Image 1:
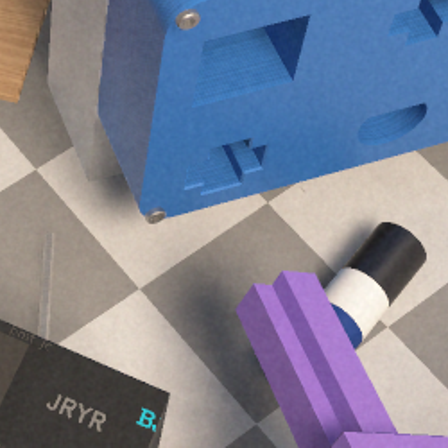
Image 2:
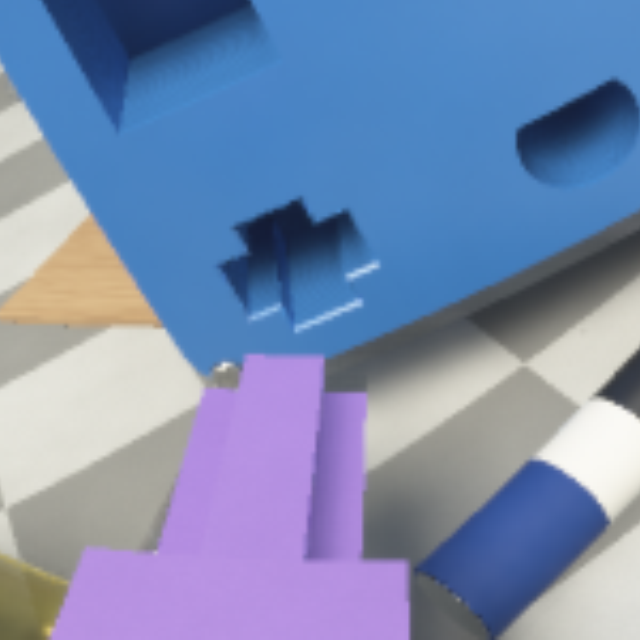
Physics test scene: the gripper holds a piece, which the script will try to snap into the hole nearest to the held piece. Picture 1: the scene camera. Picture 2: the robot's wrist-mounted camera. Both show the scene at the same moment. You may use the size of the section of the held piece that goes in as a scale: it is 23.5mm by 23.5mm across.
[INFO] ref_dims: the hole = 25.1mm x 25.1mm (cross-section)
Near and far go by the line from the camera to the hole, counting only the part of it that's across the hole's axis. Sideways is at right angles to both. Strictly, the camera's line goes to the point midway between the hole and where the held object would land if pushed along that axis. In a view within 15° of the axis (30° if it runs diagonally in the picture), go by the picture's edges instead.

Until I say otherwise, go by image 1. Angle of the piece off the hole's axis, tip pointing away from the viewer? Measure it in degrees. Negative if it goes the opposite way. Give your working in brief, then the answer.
Tip at [278, 299]
30 mm back along its center line: [321, 387]
If it were straight, that would be at [325, 395]
The difference has a component of 7.1 px toward the viewer
At about 1.3 px/mm, that's 7.1 / 1.3 = 5.5 mm
Its back end leans asin(5.5 / 30) = 11° that way, so its tip points away from the viewer
Answer: 11
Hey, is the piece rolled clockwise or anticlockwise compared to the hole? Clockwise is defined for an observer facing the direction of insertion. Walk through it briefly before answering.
Across its tip, its midline runs from [259, 326] to [298, 271]
Matched to the hole, that would run from [275, 324] to [282, 273]
So it's rolled about 25° clockwise
Answer: Clockwise
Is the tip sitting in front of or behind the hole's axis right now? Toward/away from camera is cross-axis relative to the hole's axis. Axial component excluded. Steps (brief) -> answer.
Image 1: tip at [278, 299], hole at [226, 167]
Image 2: tip at [284, 422], hole at [297, 266]
Let g be the gap along the axis, d the offset away from image 1's camera, and s the offset to the right in image 1
s ≈ -3.2 mm
In image 1 it looks 39.3 mm out along the axis: 0.89 g + 0.46 d = 39.3
In image 2 it looks -4.9 mm across the axis (right is positive): 0.63 d + 0.78 s = -4.9
Solving: g = 46.1 mm, d = -3.8 mm
Answer: In front
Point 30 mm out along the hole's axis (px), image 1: [267, 251]
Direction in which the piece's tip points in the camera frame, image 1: [-0.21, -0.61, 0.77]
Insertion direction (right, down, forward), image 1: [-0.28, -0.72, 0.64]
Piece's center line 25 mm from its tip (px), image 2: [270, 515]
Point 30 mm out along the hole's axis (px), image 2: [310, 361]
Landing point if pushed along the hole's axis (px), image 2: [269, 265]
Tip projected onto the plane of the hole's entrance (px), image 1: [214, 166]
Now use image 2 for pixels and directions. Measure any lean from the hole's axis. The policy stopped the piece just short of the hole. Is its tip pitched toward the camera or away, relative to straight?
Its tip is pitched away from the camera.
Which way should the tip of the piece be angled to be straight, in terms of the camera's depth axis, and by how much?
Toward the camera, 8°
